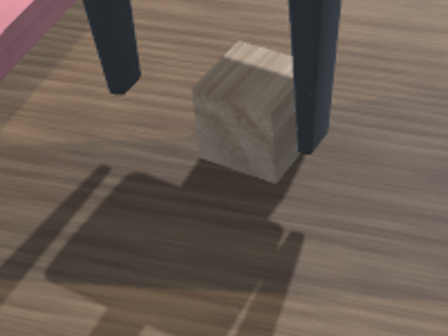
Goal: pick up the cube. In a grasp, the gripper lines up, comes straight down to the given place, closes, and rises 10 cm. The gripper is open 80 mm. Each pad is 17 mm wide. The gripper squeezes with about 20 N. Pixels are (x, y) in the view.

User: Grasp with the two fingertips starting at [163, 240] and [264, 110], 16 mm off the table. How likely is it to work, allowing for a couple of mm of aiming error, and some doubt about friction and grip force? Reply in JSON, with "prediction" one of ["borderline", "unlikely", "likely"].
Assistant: {"prediction": "unlikely"}
